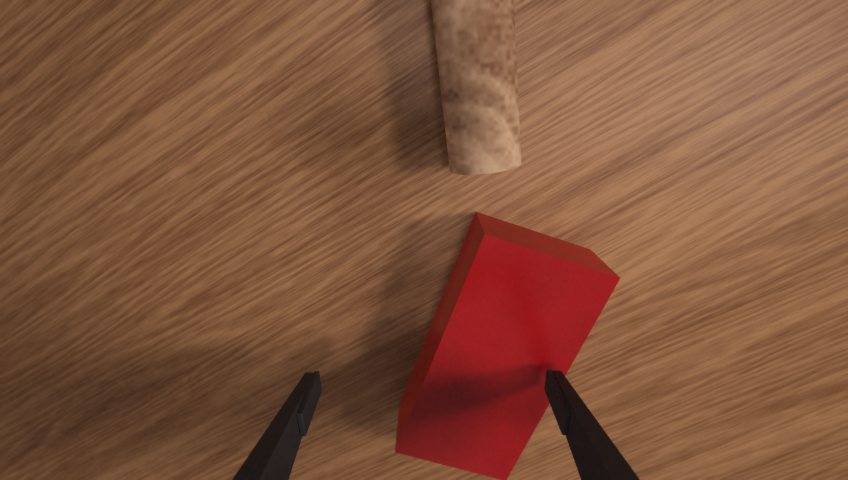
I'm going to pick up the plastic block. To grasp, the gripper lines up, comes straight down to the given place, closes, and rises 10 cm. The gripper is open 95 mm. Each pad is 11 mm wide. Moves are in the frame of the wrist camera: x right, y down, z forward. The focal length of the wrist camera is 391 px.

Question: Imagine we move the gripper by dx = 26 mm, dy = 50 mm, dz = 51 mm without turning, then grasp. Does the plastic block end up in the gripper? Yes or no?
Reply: No

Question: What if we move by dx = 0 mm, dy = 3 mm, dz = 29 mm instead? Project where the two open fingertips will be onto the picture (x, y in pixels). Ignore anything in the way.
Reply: [336, 366] and [526, 364]

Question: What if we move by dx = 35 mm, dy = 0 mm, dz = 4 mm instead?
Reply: [403, 377] and [623, 375]

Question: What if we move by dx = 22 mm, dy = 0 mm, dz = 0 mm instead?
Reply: [371, 380] and [596, 378]

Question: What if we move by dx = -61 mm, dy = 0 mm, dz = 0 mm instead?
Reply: [177, 380] and [400, 379]

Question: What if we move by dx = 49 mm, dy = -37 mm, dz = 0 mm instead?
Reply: [435, 293] and [660, 290]
